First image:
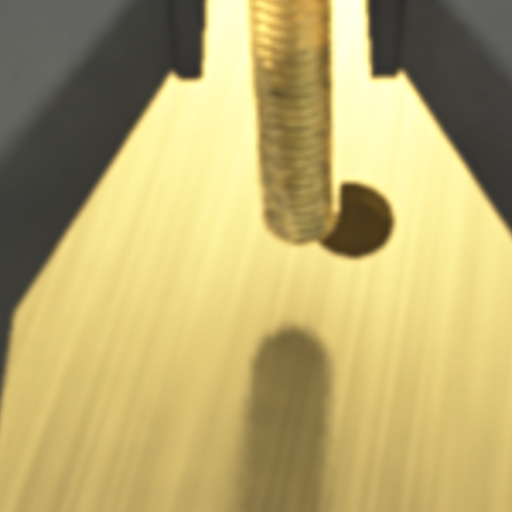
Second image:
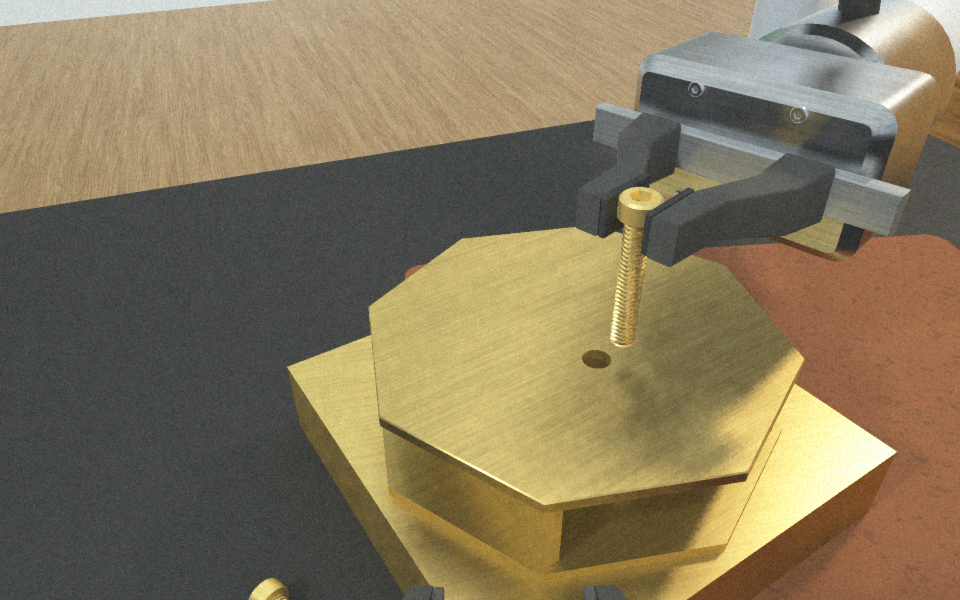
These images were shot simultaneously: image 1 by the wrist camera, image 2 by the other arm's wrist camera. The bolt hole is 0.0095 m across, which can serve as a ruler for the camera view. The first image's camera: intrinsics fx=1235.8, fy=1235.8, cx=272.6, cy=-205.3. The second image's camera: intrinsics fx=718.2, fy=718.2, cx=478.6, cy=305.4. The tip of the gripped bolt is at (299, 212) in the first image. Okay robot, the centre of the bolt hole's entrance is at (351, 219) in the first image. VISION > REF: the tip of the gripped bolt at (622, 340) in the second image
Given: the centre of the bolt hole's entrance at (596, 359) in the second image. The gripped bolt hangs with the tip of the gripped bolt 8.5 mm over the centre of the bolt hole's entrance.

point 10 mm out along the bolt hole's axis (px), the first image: (353, 165)
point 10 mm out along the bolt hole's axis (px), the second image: (599, 335)
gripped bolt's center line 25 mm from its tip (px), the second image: (630, 275)
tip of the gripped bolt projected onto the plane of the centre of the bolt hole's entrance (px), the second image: (619, 360)
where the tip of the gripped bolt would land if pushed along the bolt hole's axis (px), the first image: (299, 257)
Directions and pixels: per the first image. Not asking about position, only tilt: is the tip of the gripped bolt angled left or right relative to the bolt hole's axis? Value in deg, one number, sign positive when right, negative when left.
1
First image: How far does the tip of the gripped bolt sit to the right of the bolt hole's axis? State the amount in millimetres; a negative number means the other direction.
-5.6
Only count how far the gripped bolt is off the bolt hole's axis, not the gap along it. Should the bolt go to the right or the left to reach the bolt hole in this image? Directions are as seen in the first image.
The right
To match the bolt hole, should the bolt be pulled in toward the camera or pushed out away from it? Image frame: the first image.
Pushed out
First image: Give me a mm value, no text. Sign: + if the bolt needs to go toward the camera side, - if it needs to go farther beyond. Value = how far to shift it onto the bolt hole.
-4.7
